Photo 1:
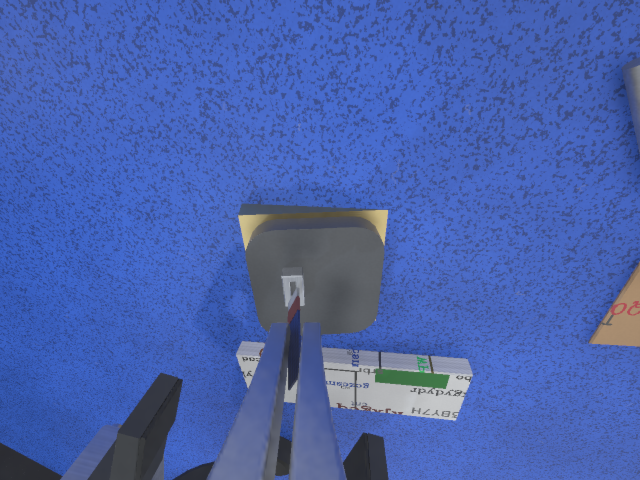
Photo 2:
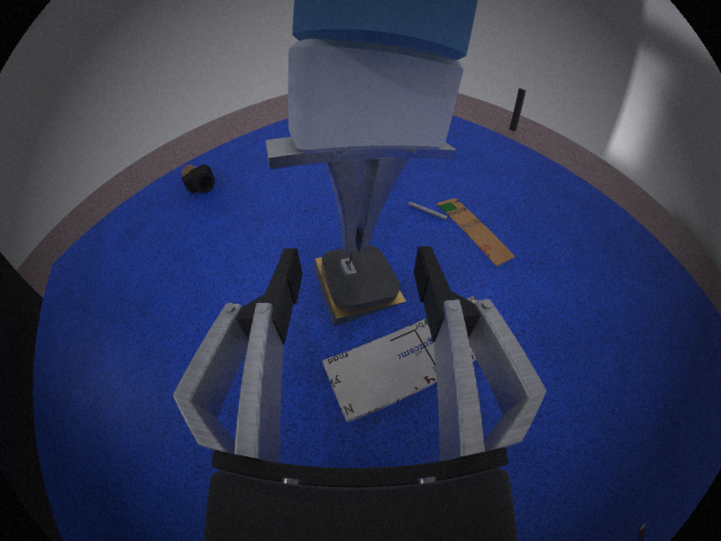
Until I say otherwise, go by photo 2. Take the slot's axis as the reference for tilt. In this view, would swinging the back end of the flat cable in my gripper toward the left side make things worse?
No
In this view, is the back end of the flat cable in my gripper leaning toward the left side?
No
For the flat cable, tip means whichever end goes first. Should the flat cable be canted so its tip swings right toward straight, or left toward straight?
Right
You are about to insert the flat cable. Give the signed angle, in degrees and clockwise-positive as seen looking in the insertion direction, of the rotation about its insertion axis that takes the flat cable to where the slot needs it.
-26°
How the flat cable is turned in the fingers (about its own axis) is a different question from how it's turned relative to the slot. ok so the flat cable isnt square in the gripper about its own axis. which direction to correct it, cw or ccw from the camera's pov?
ccw
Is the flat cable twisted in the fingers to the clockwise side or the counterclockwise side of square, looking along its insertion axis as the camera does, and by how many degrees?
the clockwise side, 26 degrees
